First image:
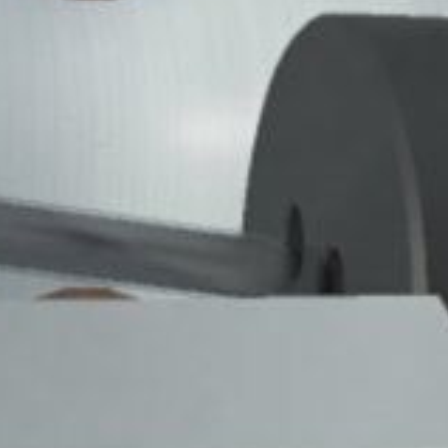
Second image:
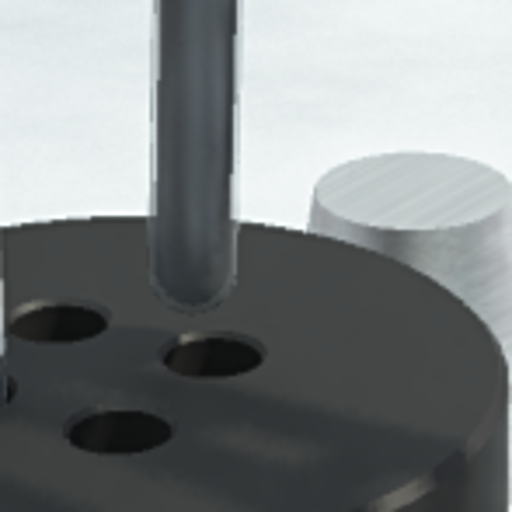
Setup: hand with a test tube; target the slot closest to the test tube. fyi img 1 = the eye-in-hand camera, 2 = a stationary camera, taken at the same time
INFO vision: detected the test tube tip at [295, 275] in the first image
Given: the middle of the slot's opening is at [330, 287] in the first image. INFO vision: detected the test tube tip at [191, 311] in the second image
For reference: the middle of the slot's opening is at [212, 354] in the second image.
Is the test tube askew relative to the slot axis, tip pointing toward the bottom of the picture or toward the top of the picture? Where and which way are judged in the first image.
down
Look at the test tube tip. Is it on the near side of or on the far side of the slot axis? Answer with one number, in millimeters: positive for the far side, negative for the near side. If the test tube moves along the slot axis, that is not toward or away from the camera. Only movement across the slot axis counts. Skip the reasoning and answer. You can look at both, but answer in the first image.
2.1
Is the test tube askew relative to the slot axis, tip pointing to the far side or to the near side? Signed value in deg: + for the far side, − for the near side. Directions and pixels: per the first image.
1.5
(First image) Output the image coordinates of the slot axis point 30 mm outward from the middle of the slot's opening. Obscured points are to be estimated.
[67, 287]
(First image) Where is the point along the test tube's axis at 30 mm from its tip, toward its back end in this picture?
[36, 238]
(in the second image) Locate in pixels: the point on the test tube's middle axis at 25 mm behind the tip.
[196, 46]
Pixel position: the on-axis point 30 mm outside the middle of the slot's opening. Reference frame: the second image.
[203, 47]
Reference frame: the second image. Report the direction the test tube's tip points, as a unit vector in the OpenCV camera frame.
[-0.06, 0.95, 0.31]
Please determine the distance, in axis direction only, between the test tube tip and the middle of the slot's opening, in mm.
3.5 mm
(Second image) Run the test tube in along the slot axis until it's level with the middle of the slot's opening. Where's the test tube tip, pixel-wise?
[192, 346]
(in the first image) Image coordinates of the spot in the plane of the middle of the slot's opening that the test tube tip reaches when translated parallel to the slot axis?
[324, 275]
